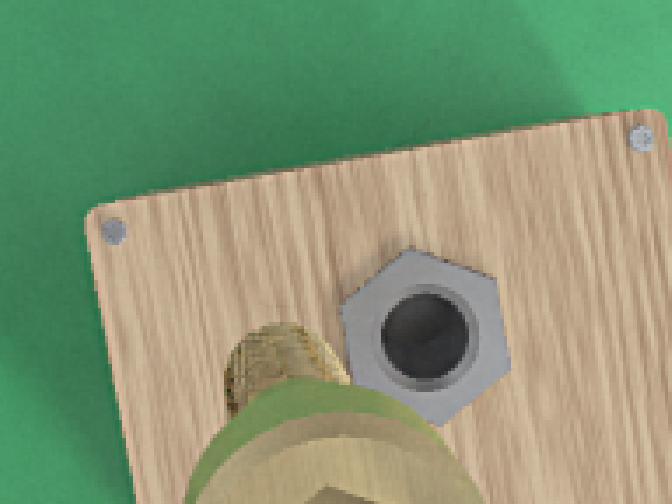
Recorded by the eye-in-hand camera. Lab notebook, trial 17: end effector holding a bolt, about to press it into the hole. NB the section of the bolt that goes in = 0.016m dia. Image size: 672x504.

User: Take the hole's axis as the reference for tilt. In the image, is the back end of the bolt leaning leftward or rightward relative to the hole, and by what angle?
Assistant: Rightward, 5.1°
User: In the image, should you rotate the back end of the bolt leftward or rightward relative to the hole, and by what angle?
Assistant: Leftward, 5.1°
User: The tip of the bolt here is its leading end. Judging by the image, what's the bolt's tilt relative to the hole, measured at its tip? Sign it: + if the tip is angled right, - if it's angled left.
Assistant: -5.1°
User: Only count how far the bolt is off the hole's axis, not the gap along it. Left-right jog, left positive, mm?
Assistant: -24 mm
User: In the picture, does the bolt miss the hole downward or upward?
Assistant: It misses upward in the picture.
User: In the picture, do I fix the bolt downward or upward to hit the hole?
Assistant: Fix it downward in the picture.
